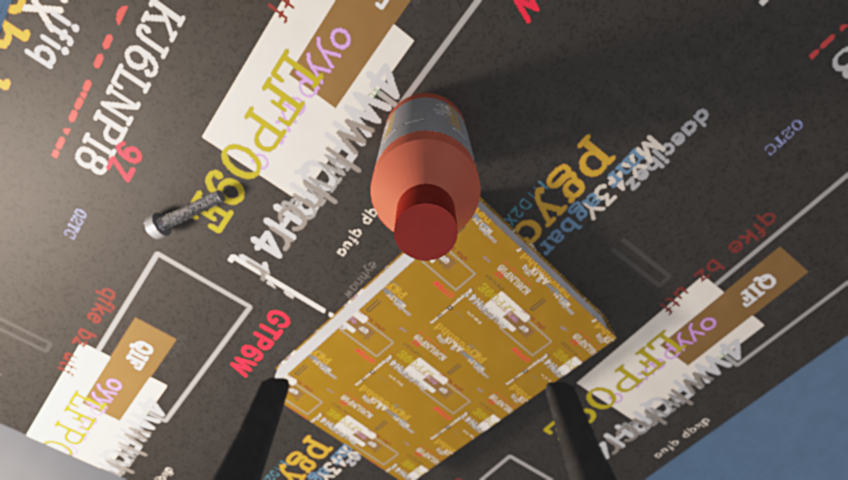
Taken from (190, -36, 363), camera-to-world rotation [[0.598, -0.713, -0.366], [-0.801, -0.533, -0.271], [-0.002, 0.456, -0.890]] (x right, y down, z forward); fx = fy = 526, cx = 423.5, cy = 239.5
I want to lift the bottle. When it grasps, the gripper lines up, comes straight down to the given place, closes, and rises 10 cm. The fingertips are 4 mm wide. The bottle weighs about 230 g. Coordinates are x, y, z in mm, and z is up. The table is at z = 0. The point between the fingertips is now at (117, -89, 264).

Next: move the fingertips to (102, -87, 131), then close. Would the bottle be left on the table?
No.
